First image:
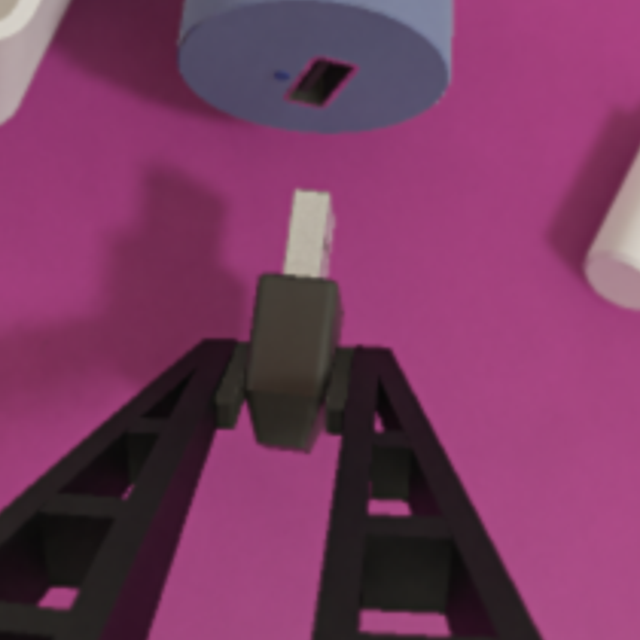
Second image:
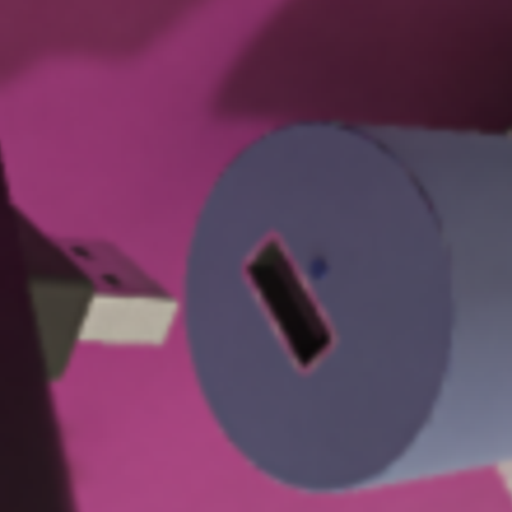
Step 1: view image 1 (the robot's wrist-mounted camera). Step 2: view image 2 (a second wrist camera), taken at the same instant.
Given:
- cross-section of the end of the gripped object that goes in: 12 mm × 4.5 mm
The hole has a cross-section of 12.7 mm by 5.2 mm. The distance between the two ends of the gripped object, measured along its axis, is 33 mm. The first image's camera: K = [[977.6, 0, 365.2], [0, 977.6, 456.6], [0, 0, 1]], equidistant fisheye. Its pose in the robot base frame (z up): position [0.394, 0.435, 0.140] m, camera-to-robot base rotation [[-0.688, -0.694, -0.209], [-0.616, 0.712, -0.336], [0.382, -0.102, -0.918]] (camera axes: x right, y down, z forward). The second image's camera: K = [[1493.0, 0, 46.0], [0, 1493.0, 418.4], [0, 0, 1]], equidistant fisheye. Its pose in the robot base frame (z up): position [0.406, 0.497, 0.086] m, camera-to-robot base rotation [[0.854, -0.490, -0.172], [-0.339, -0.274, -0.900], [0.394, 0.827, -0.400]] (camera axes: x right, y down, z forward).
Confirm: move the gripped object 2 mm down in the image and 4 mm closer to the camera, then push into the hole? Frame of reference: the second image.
Not yet. Tilt the gripped object's back end 5 degrees down in the image, pivoting on its tip. Turn it 23 degrees clockwise, as seen from its back end. Then make that move, and push it straight in.
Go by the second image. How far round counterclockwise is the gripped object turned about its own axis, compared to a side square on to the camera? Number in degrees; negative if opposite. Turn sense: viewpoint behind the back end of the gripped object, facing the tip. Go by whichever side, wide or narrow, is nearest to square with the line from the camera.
-27
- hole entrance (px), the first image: (319, 83)
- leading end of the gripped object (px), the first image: (315, 205)
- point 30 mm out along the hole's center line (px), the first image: (302, 291)
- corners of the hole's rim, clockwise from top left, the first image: (317, 57), (355, 66), (321, 106), (286, 98)
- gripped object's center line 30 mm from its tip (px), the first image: (286, 427)
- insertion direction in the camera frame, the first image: [0.06, -0.99, 0.13]
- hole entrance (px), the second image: (288, 302)
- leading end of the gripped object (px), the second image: (137, 291)
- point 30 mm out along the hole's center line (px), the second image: (46, 315)
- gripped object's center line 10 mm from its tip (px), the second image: (49, 285)
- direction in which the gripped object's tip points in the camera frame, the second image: [0.82, 0.00, 0.58]
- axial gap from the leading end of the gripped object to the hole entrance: 16 mm
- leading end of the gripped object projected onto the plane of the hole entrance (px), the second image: (261, 286)
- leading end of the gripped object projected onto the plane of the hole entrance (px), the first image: (324, 97)
